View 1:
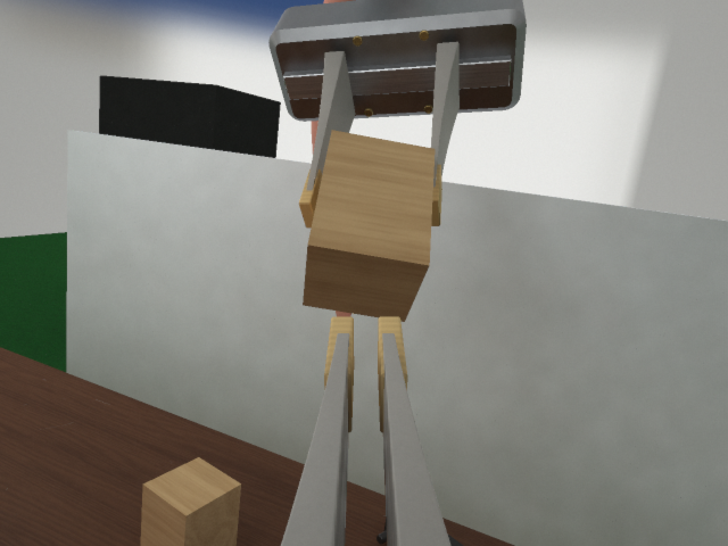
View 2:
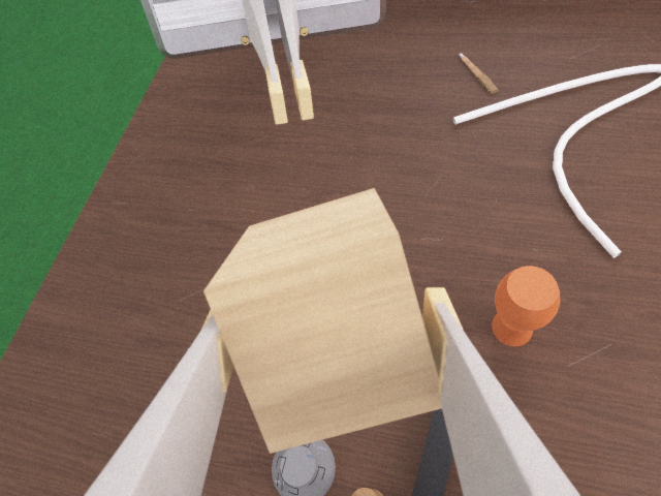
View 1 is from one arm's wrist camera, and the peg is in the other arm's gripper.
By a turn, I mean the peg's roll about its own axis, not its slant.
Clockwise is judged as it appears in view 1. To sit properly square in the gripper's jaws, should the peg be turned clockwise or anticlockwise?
Anticlockwise
